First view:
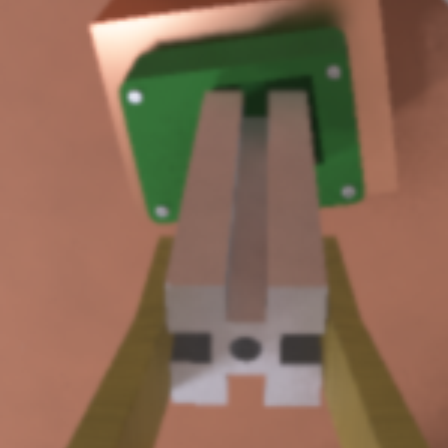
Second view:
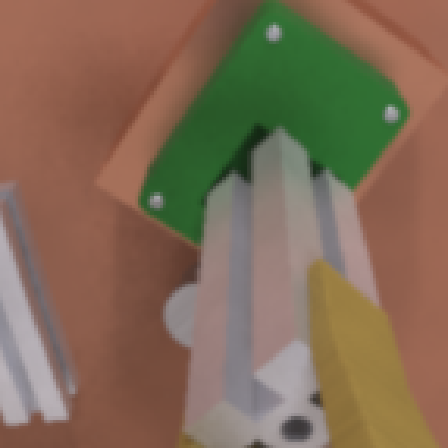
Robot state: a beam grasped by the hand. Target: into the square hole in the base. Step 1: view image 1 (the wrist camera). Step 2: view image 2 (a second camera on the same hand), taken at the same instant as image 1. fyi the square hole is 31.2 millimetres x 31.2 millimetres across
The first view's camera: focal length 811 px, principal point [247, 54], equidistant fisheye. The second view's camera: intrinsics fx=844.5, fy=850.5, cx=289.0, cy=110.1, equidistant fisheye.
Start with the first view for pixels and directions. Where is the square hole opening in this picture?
[269, 126]

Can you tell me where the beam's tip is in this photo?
[255, 137]

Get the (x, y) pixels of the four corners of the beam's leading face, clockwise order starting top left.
[205, 91], [305, 92], [303, 181], [207, 180]

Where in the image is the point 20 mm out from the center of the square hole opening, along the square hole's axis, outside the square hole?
[266, 155]

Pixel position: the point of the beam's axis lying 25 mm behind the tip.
[253, 174]

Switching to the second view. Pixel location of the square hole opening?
[269, 191]

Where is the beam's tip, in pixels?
[280, 194]

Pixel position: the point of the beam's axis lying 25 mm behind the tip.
[282, 235]

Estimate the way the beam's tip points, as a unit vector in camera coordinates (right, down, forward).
[-0.04, -0.34, 0.94]

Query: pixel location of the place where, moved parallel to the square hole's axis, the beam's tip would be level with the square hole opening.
[279, 183]

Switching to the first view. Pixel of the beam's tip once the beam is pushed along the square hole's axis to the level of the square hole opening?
[256, 125]

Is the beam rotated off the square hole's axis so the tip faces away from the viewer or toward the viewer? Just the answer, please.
Away

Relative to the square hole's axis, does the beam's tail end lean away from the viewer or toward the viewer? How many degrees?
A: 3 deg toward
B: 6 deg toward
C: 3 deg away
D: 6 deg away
A

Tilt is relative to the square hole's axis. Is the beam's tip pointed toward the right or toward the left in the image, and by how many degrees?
Toward the left, 2°

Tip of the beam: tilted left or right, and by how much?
Left by 2°

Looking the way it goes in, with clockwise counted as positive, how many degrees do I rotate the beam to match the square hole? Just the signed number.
-9

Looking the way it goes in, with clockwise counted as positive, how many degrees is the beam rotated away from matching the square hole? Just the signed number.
+9

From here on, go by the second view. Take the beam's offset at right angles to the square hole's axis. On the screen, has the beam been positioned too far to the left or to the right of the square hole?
It has been positioned too far to the right.

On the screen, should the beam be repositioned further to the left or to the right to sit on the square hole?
It should be repositioned further to the left.

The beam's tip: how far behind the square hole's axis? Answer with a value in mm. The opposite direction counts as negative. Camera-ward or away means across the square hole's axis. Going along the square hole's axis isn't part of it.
-2.4

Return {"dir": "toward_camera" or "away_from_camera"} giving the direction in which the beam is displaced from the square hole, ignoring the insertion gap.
{"dir": "toward_camera"}
